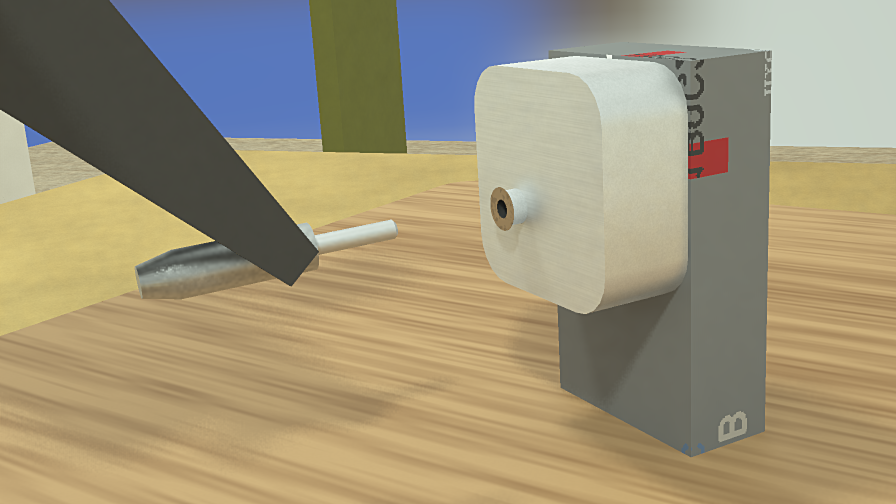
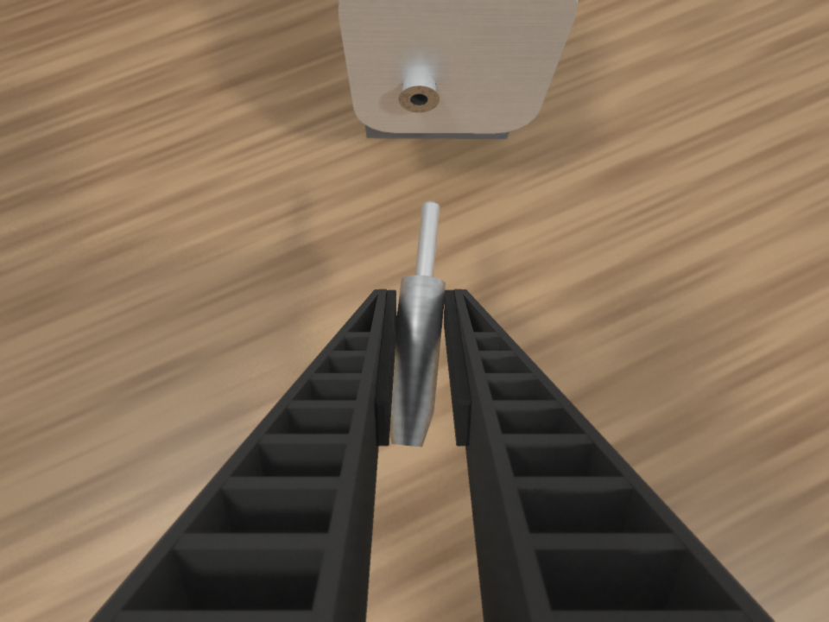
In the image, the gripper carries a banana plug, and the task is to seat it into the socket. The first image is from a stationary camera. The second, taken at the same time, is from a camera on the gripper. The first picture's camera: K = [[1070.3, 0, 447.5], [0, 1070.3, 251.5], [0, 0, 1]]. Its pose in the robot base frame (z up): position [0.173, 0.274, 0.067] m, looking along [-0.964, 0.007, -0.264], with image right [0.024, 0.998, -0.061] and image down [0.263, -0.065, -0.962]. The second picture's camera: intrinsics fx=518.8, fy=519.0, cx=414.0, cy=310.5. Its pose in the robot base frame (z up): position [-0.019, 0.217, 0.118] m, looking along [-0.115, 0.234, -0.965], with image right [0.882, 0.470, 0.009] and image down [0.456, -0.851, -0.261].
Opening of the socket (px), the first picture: (502, 208)
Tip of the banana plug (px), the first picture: (395, 228)
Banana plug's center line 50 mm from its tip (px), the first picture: (147, 280)
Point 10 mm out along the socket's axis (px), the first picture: (462, 216)
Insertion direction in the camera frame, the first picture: [0.87, -0.18, 0.46]
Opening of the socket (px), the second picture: (419, 99)
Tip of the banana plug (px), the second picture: (431, 203)
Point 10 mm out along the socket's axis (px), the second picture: (419, 136)
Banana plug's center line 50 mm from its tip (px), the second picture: (407, 436)
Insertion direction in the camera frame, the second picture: [0.00, -0.97, 0.26]
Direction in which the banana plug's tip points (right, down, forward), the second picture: [0.10, -0.97, 0.22]
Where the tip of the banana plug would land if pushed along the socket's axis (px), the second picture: (430, 97)
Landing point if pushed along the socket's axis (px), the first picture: (508, 207)
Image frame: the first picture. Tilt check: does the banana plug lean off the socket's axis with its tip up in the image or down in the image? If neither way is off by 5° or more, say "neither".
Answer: neither
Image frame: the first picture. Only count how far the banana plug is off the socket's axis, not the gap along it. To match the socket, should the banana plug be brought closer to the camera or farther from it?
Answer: Farther
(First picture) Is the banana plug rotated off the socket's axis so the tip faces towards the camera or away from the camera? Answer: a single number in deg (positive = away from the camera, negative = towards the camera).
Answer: -6
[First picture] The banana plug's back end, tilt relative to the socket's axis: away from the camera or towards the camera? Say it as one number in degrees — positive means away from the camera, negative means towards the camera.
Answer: 6
